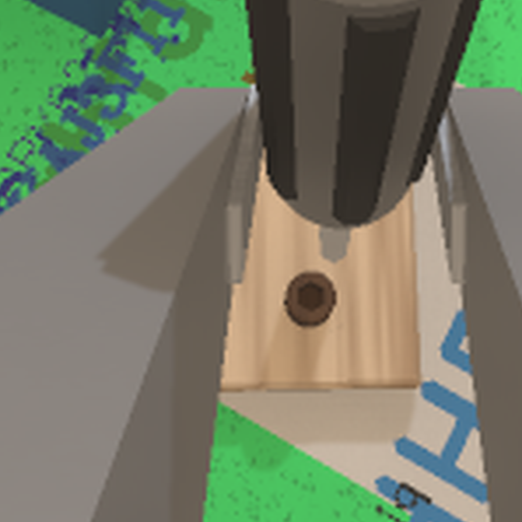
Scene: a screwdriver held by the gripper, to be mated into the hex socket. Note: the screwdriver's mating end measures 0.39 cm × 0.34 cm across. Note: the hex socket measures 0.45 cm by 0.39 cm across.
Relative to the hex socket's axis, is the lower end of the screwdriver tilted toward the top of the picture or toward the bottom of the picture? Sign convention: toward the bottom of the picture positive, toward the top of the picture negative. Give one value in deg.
-1

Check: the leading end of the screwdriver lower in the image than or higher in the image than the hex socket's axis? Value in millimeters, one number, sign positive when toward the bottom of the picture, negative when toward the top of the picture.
-1.7

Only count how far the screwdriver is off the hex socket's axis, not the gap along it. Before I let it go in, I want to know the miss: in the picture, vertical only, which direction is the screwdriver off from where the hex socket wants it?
Up

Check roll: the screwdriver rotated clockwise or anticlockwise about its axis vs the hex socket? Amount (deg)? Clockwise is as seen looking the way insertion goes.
Hard to tell from this view: probably between 26° clockwise and 6° anticlockwise. I'd look again from closer, or from another side.

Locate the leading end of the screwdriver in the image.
(333, 248)

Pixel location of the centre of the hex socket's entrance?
(311, 296)

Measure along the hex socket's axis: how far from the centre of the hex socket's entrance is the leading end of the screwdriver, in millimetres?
Can't tell exactly from nearly end-on: roughly 16 to 42 mm. A look from the side would help.

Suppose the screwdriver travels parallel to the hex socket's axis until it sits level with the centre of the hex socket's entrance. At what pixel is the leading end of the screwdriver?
(319, 285)
